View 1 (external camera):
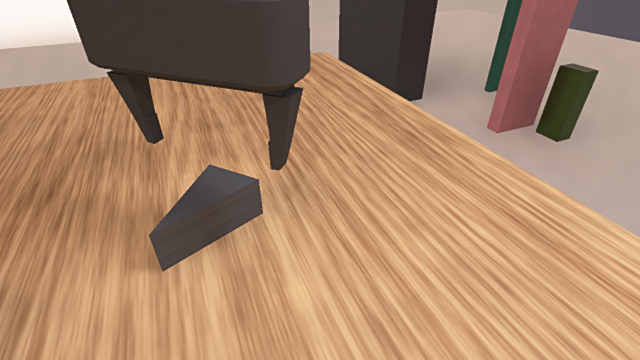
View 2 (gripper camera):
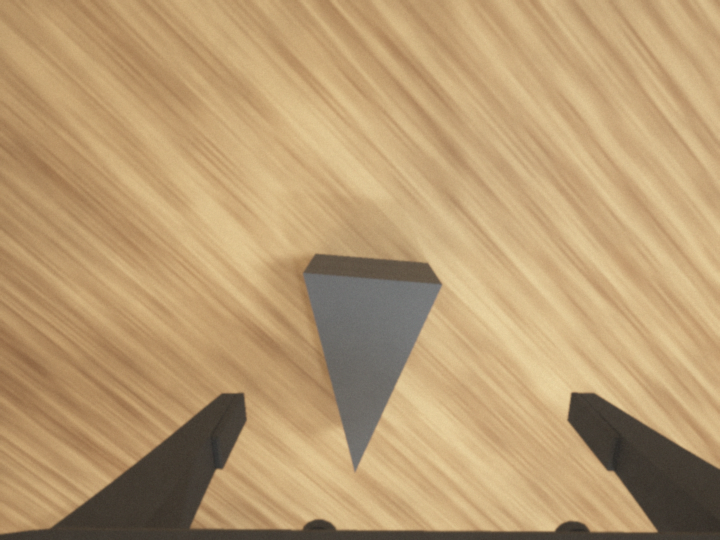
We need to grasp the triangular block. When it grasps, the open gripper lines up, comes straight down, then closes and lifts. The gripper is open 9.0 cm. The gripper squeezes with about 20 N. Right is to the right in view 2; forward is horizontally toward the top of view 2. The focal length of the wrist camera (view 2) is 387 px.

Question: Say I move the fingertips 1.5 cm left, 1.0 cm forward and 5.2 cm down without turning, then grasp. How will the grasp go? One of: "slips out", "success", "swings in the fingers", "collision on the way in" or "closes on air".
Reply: success

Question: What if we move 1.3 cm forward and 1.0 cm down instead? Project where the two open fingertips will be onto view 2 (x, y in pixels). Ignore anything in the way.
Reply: (253, 346) and (556, 345)

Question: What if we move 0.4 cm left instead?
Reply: (231, 405) and (553, 405)

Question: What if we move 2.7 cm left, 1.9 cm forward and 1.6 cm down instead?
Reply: (170, 319) and (459, 318)

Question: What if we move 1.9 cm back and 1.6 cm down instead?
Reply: (265, 426) and (535, 426)

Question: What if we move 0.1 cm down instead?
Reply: (247, 403) and (566, 403)

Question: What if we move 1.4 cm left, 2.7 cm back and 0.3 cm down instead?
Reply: (211, 476) and (506, 477)
